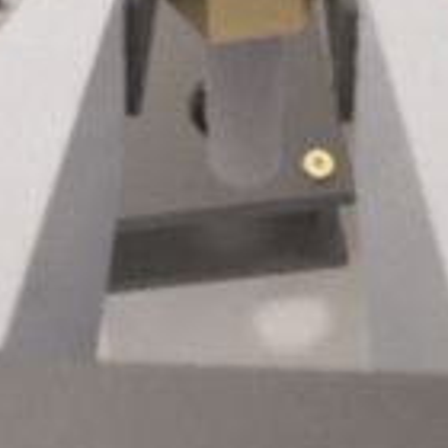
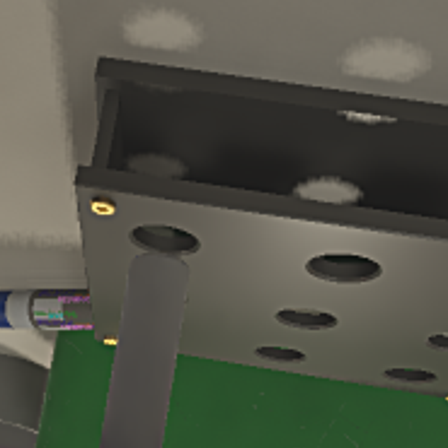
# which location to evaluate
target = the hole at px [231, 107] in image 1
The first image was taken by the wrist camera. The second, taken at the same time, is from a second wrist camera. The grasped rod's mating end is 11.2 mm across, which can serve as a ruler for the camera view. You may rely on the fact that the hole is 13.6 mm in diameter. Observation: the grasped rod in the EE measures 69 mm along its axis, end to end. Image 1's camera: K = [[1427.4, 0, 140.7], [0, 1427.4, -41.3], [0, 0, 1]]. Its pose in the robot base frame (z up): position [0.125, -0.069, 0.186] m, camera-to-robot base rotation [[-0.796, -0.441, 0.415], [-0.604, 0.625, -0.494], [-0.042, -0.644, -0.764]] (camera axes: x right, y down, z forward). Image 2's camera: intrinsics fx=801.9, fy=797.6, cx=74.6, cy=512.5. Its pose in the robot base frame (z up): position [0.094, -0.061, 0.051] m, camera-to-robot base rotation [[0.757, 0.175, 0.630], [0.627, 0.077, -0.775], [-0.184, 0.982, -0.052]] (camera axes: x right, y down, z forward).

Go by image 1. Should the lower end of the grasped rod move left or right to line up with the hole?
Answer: left
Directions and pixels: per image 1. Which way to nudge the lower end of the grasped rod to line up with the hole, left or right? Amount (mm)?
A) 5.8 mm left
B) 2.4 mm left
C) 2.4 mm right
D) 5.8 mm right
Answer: B
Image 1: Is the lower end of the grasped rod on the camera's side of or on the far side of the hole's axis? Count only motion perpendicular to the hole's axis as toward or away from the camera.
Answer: camera's side
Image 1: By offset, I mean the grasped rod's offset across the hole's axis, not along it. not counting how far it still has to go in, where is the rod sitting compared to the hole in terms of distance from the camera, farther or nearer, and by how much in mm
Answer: nearer, 17.6 mm
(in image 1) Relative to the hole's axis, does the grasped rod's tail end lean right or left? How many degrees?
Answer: 1° left
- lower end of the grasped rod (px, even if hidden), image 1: (245, 160)
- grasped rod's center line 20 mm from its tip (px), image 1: (244, 86)
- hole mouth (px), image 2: (164, 241)
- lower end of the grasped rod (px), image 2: (160, 261)
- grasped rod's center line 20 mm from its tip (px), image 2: (143, 367)
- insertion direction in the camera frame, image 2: [0.18, -0.98, 0.05]
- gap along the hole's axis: 11.3 mm
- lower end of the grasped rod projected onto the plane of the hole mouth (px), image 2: (171, 202)
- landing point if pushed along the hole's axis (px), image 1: (244, 198)
